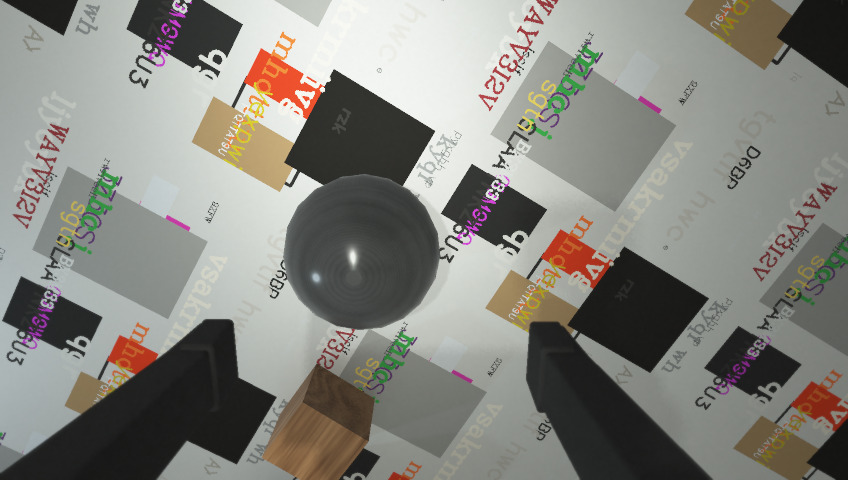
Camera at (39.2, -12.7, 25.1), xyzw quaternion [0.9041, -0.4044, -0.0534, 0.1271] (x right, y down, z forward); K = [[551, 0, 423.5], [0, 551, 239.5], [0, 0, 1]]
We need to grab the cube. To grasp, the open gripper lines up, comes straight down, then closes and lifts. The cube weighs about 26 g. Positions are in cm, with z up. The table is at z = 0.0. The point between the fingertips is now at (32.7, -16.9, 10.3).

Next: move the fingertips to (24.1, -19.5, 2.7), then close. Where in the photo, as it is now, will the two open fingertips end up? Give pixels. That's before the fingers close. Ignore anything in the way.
(221, 432) and (405, 433)

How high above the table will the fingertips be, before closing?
2.7 cm

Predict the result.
It's held firmly, and lifts cleanly.
